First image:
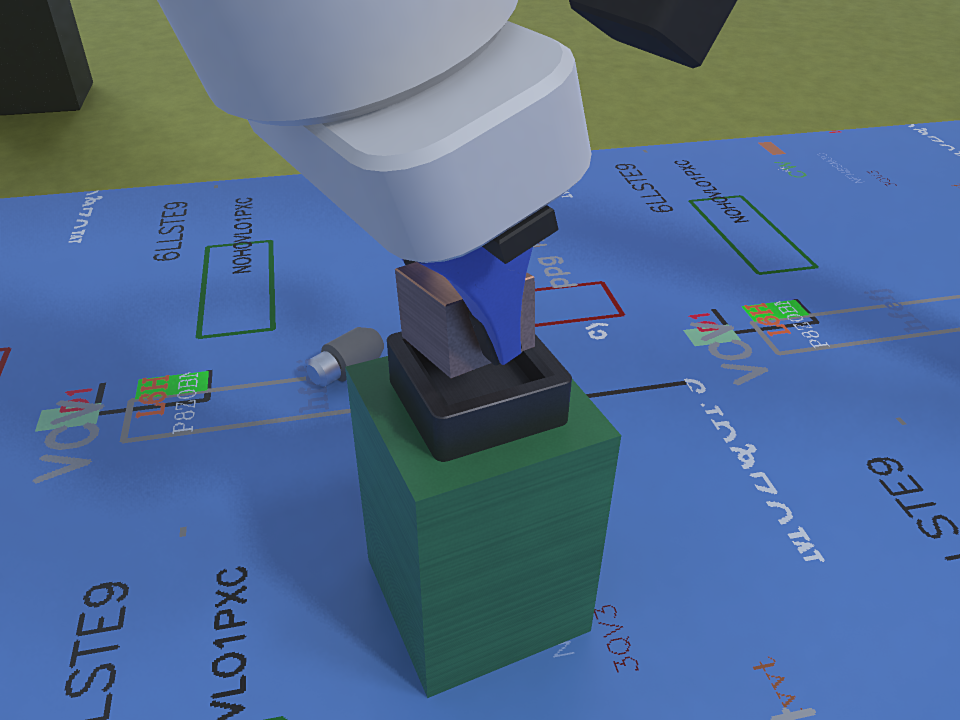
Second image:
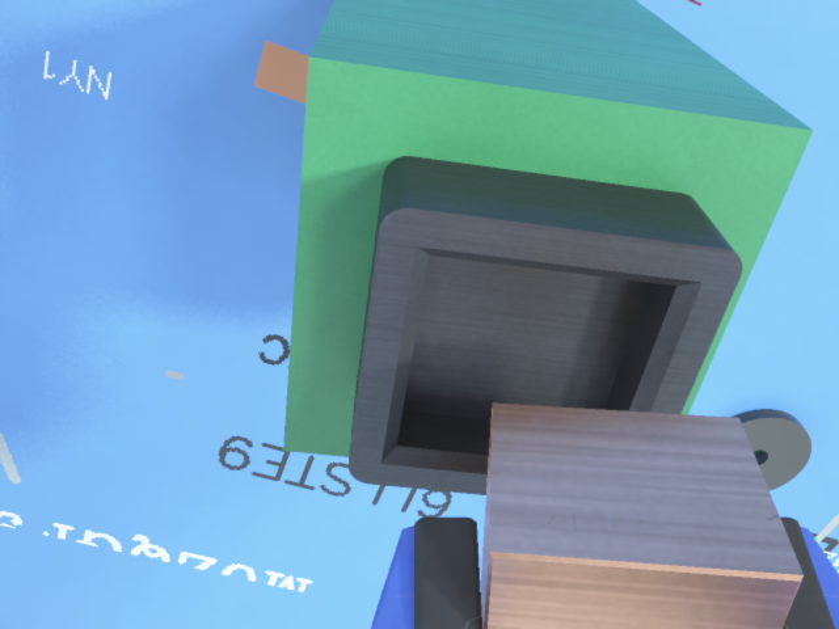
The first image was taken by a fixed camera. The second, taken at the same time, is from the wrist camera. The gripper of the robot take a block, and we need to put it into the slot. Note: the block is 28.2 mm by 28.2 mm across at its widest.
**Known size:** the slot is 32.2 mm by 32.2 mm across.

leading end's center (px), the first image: (467, 342)
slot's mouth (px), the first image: (476, 356)
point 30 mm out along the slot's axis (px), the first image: (477, 274)
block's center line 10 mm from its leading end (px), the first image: (465, 312)
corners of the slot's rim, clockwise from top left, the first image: (410, 341), (500, 318), (546, 372), (448, 400)
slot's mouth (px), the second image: (528, 380)
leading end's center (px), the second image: (598, 495)
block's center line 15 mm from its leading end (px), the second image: (612, 595)
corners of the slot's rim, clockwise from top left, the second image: (429, 262), (681, 294), (610, 476), (396, 455)
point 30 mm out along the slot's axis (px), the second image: (568, 560)
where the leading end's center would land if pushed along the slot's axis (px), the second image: (578, 425)
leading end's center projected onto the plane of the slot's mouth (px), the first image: (467, 378)
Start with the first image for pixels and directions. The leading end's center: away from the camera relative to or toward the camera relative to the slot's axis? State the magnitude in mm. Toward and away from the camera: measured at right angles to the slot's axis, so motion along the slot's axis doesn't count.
toward, 10.8 mm
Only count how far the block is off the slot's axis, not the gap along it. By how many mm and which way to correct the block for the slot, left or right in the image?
2.7 mm right
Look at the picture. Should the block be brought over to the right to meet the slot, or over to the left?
right
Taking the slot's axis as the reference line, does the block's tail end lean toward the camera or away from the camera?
away
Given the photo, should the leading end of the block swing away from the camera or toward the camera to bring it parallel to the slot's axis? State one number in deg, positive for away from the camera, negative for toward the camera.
+5.5
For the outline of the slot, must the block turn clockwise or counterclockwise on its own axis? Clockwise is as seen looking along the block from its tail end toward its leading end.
clockwise
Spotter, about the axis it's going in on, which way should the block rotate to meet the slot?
Clockwise
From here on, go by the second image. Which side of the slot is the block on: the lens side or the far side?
the far side
